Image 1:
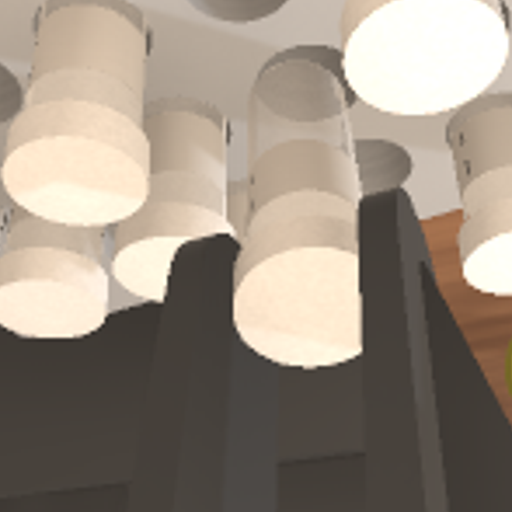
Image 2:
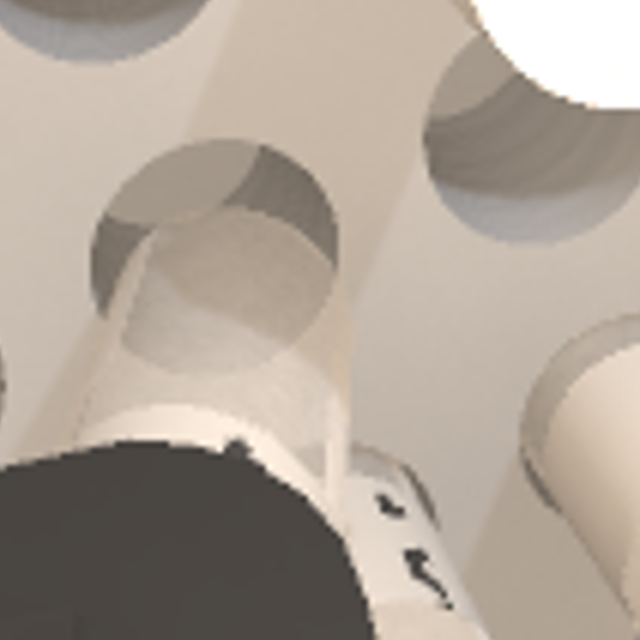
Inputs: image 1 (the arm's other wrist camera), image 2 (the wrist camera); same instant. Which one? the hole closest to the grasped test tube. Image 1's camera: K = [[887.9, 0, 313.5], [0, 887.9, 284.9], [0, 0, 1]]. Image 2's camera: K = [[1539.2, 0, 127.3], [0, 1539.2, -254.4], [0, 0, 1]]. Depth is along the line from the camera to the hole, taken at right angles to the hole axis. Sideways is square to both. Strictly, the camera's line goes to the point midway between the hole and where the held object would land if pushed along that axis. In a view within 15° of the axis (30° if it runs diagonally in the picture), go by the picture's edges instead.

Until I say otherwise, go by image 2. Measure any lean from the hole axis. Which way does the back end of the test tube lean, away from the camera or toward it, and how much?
Toward the camera, 9 degrees.
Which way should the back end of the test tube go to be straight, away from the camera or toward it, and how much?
Away from the camera, 9 degrees.
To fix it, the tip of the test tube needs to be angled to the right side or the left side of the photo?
It needs to be angled to the left side.
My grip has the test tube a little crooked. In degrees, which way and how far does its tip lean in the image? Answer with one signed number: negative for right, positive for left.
-16°
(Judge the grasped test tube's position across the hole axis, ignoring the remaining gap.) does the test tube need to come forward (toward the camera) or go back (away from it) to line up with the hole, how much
forward, 2.1 mm
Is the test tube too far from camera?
Yes
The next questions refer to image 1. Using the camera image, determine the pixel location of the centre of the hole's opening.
(309,85)
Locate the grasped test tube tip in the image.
(296,102)
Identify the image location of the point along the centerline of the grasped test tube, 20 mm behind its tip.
(302,180)
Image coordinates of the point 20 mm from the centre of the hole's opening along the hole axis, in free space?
(317,196)
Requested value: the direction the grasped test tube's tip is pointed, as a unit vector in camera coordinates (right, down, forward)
[-0.05, -0.64, 0.76]
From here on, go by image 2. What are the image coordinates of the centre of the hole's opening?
(215,259)
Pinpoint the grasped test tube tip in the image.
(233,312)
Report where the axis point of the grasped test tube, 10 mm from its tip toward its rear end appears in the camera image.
(214,407)
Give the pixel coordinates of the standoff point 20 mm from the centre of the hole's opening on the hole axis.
(302,468)
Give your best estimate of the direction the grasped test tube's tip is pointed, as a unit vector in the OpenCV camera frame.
[0.16, -0.13, 0.98]
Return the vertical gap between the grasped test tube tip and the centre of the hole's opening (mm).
2.6 mm
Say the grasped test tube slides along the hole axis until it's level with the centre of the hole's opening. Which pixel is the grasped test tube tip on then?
(224,290)
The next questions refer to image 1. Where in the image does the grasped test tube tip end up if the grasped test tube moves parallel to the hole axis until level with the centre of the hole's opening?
(295,89)
